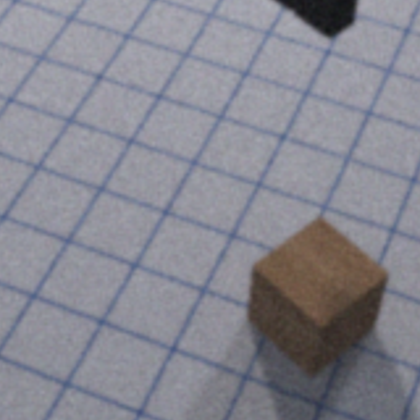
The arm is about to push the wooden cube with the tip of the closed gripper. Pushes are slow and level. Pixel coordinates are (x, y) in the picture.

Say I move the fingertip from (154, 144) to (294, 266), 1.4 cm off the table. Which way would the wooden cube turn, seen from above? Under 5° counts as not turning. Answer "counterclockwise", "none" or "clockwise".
none
